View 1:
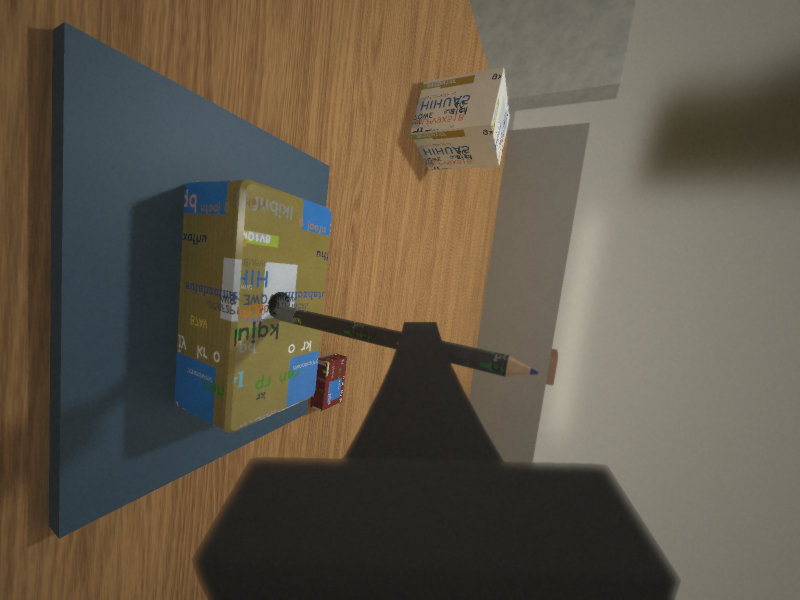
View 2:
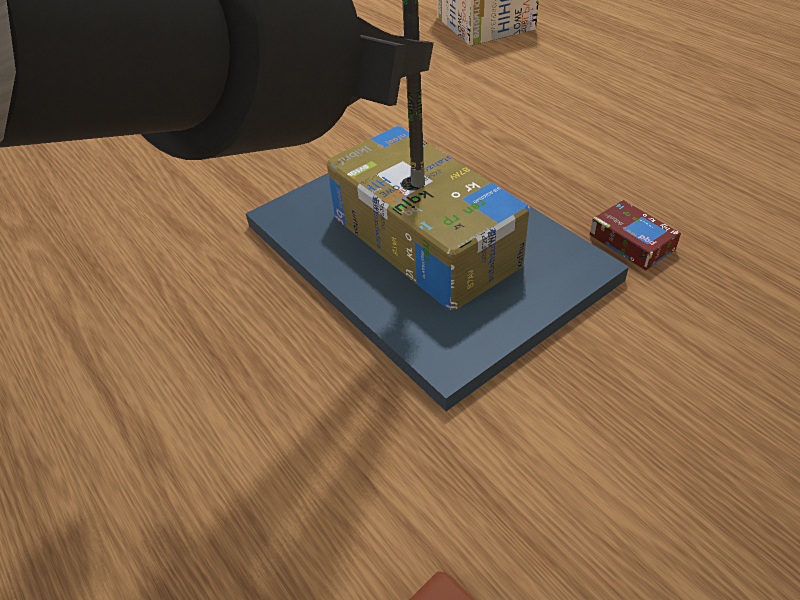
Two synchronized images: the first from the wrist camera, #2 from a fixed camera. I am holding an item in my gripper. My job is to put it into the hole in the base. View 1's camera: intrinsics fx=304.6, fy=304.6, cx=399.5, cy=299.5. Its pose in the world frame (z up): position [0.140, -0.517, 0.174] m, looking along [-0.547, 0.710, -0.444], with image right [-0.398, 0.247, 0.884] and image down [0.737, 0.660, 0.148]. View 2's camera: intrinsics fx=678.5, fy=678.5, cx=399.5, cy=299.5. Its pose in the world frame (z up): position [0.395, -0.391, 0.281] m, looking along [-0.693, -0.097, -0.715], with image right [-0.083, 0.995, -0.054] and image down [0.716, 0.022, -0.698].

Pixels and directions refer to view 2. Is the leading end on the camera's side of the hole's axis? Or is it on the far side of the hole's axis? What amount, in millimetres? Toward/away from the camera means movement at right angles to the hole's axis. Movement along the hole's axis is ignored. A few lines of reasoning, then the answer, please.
View 2: leading end at (418, 184), hole at (413, 183)
View 1: leading end at (281, 312), hole at (279, 305)
Let g be the gap along the axis, d the offset away from view 2's camera, and s the offset to the right in view 2
s ≈ 2.8 mm
In view 2 it looks -0.7 mm out along the axis: 0.81 g + 0.59 d = -0.7
In view 1 it looks 3.6 mm across the axis (down is positive): -0.9 d + 0.43 s = 3.6
Solving: g = 1.1 mm, d = -2.7 mm
Final answer: Camera's side, 2.7 mm
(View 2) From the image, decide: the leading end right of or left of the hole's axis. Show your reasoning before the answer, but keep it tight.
Leading end at (418, 184), hole at (413, 183)
Gap along the axis ≈ 1.0 mm
Pushed straight in, it lands at (418, 185)
Its miss has a component of 4.9 px right
Scale that way ≈ 1.78 px/mm
Offset = 4.9 / 1.78 = 2.8 mm
Final answer: Right
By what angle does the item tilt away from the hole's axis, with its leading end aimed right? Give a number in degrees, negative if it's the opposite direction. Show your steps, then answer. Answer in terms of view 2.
Leading end at (418, 184)
50 mm back along its center line: (414, 103)
If it were straight, that would be at (414, 103)
The difference has a component of 0.0 px right
At about 1.98 px/mm, that's 0.0 / 1.98 = 0.0 mm
Its rear end leans asin(0.0 / 50) = 0° that way
Final answer: 0
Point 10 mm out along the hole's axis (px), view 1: (294, 308)
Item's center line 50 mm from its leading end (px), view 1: (363, 332)
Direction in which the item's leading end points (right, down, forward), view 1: [-0.88, -0.15, 0.44]
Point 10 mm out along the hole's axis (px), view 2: (412, 168)
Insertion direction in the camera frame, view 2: [0.05, 0.70, 0.71]
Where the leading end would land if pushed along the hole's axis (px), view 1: (279, 312)
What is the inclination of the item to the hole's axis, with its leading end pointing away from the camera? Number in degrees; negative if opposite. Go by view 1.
0
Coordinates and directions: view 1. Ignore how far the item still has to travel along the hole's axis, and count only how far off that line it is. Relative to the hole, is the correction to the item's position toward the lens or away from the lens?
Toward the lens
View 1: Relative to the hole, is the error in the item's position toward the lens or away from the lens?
Away from the lens
